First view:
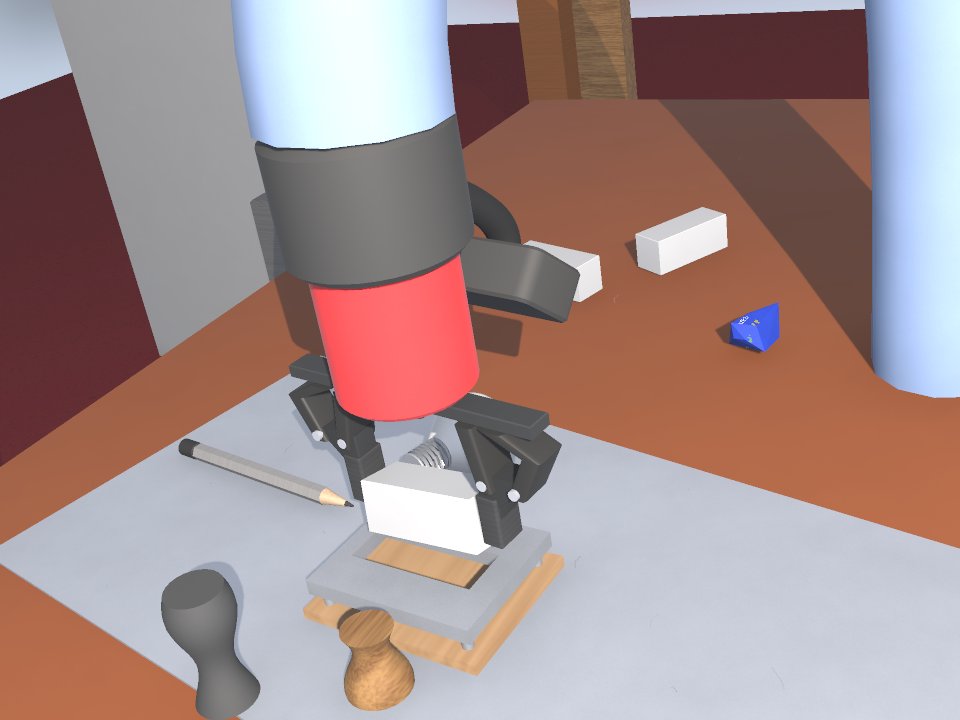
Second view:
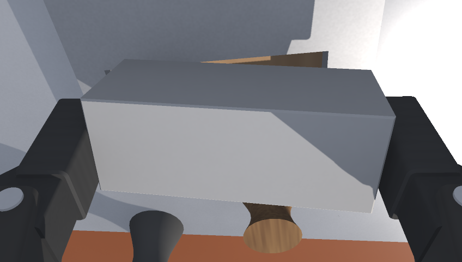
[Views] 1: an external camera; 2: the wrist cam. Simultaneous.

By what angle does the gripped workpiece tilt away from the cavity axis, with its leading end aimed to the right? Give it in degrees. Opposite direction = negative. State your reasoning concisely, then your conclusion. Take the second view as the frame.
Leading end at (242, 106)
20 mm back along its center line: (232, 148)
If it were straight, that would be at (244, 160)
The difference has a component of 11.8 px to the left
At about 4.68 px/mm, that's 11.8 / 4.68 = 2.5 mm
Its tail end leans asin(2.5 / 20) = 7° that way, so its leading end points to the right
Answer: 7

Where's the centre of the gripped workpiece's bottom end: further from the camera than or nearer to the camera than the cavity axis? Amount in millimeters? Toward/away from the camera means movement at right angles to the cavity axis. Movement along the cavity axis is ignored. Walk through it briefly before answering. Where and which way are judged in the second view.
The second view: leading end at (242, 106), cavity at (219, 97)
The first view: leading end at (439, 532), cavity at (424, 555)
Let g be the gap along the axis, d the offset away from the second view's camera, and s the offset to the right in the second view
s ≈ 6.4 mm
In the second view it looks 1.9 mm out along the axis: 0.57 g + 0.82 d - 0.04 s = 1.9
In the first view it looks 8.0 mm out along the axis: 0.81 g - 0.4 d - 0.44 s = 8.0
Solving: g = 10.9 mm, d = -5.0 mm
Answer: 5.0 mm nearer

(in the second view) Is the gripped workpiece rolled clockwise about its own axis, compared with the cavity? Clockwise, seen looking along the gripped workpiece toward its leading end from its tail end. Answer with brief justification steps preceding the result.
Across its leading end, its midline runs from (131, 99) to (362, 113)
Matched to the cavity, that would run from (132, 108) to (363, 103)
So it's rolled about 5° clockwise
Answer: Yes

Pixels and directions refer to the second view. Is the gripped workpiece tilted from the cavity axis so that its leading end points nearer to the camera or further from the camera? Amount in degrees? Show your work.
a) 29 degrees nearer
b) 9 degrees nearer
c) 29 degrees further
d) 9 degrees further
If it were straight, the gripped workpiece would be seen about 36° from end-on
It's seen about 27° from end-on
Its tail end leans 36 - 27 = 9° nearer to the camera, so its leading end points further from the camera
Answer: d

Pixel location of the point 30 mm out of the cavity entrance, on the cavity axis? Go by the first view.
(412, 497)

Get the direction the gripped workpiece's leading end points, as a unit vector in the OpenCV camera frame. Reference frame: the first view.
[0.13, 0.95, 0.26]

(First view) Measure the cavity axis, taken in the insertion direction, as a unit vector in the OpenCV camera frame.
[0.14, 0.88, 0.46]

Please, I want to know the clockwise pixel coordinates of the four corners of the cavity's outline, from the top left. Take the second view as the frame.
(104, 70), (328, 50), (323, 121), (128, 136)

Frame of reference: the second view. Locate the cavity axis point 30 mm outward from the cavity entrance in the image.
(215, 173)

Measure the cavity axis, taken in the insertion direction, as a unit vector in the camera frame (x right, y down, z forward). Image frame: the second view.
[0.01, -0.64, 0.77]

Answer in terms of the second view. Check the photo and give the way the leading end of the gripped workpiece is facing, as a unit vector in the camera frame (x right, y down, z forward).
[0.13, -0.50, 0.86]

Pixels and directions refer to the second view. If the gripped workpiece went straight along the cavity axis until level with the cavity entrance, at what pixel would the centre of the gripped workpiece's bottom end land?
(242, 83)

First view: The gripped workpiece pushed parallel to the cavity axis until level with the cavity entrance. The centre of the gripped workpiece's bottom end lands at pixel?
(443, 553)
